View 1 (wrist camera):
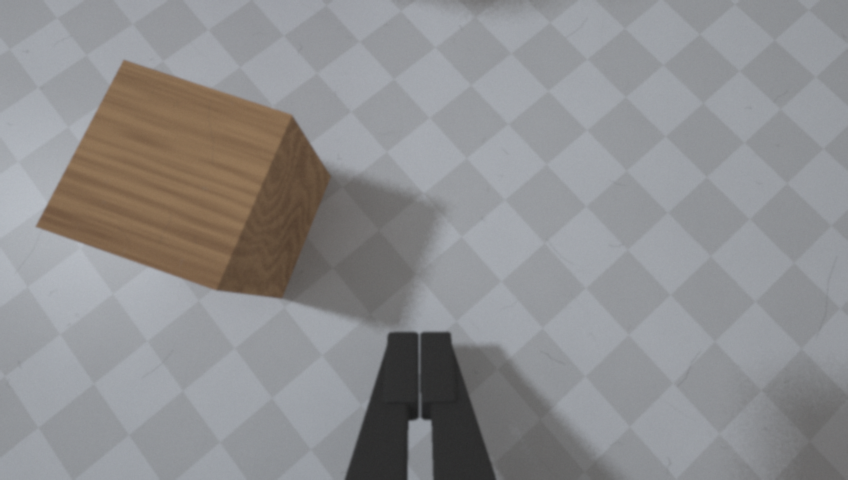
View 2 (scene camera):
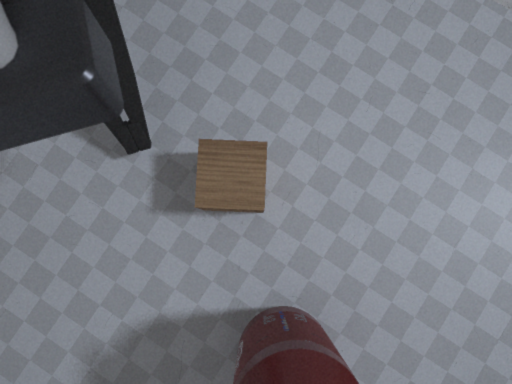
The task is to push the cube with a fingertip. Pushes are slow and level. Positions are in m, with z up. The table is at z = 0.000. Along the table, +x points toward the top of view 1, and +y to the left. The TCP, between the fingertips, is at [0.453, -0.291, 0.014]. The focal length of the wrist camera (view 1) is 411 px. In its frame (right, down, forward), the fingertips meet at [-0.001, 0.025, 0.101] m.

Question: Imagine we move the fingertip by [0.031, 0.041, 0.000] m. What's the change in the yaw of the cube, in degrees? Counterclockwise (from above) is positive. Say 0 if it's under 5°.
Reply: 0
